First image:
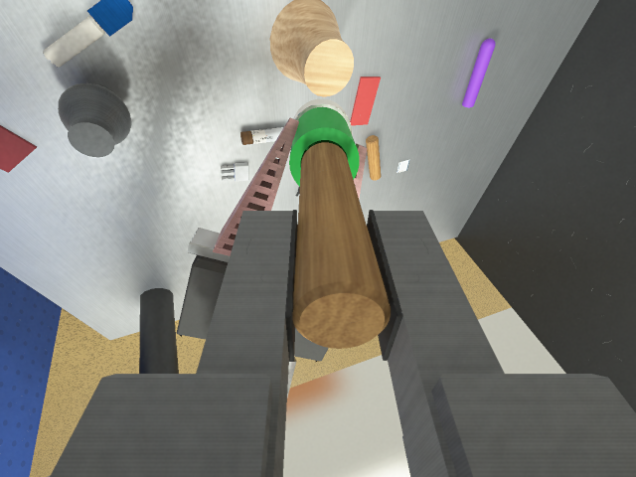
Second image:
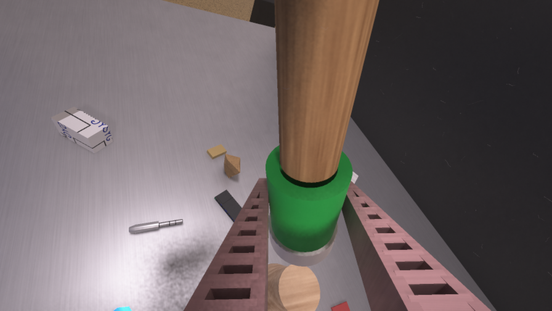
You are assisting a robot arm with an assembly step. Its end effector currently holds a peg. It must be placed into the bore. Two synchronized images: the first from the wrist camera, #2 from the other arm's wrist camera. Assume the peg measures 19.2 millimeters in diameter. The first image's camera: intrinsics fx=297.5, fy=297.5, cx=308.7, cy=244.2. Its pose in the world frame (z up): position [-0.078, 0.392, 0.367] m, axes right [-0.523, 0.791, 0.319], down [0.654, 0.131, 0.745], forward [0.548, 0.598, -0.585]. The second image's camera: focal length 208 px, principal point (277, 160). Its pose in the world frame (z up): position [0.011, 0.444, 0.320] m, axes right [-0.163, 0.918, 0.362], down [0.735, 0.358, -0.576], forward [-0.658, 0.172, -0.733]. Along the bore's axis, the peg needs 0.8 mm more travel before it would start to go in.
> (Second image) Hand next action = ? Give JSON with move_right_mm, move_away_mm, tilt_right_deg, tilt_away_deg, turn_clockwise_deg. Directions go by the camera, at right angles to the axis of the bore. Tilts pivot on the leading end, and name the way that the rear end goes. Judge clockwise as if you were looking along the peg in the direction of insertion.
{"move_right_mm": 0.0, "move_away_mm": 0.0, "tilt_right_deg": 0, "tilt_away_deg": 0, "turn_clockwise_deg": 0}
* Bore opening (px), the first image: (324, 164)
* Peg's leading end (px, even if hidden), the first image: (324, 164)
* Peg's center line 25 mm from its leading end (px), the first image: (327, 191)
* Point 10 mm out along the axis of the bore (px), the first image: (325, 173)
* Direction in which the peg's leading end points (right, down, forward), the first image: [0.00, -0.59, 0.81]
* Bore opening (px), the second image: (308, 164)
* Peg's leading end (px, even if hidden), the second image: (308, 163)
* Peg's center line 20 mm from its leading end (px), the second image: (313, 110)
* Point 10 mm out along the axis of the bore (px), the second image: (310, 142)
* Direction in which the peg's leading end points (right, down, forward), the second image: [0.03, 0.71, 0.70]
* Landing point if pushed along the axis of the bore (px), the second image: (308, 164)
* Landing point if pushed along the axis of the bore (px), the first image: (324, 164)
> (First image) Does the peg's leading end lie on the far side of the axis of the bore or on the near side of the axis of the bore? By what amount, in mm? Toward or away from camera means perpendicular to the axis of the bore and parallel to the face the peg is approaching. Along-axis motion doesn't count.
0 mm
